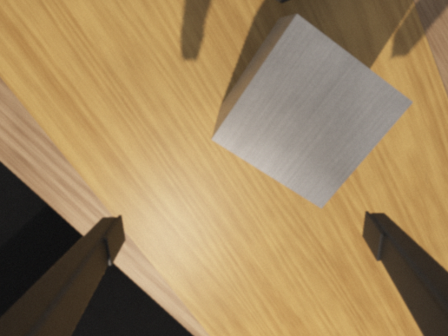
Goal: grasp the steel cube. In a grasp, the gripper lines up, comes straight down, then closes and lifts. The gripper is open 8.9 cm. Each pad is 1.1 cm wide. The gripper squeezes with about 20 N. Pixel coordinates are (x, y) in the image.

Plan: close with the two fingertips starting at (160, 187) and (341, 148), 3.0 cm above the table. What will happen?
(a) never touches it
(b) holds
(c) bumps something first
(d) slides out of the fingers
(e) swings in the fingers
c
